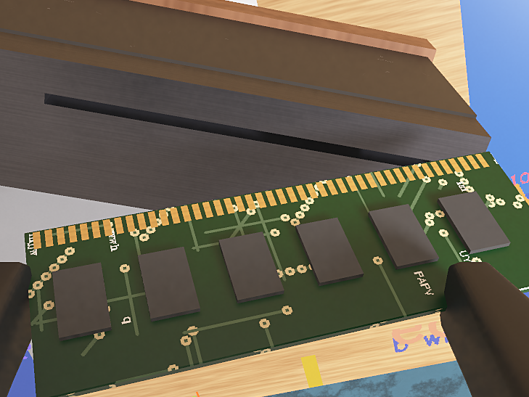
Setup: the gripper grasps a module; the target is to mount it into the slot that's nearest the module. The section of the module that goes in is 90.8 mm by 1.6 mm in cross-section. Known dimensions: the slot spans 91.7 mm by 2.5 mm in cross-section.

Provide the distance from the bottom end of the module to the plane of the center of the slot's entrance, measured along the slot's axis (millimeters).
24 mm
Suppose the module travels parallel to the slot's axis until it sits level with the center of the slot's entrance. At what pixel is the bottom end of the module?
(269, 138)
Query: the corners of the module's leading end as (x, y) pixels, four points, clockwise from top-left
(37, 230), (479, 152), (476, 157), (39, 235)
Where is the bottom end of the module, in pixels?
(274, 191)
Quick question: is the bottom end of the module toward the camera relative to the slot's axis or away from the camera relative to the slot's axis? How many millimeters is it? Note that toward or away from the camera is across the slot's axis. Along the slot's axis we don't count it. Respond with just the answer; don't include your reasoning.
away, 1 mm
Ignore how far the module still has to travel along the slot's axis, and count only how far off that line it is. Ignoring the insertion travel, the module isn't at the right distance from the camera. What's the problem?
It's too far from the camera.
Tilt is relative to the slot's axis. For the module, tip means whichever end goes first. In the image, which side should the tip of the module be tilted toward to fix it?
Right
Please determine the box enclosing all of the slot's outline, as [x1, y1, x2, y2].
[50, 94, 448, 173]
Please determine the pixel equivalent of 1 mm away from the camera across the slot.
4.2
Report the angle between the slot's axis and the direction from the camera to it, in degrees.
24°
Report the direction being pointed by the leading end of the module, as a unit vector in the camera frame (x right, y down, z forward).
[-0.26, -0.73, 0.63]
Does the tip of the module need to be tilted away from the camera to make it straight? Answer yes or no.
yes
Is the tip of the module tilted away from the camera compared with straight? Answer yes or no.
no
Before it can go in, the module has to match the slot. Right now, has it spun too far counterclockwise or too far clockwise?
counterclockwise
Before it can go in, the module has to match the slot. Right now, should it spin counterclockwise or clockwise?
clockwise
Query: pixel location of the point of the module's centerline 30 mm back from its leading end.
(330, 329)
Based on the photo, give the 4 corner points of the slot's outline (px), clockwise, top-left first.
(51, 94), (448, 163), (444, 173), (50, 104)
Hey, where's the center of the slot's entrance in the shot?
(254, 135)
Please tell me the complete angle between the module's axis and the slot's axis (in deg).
26°
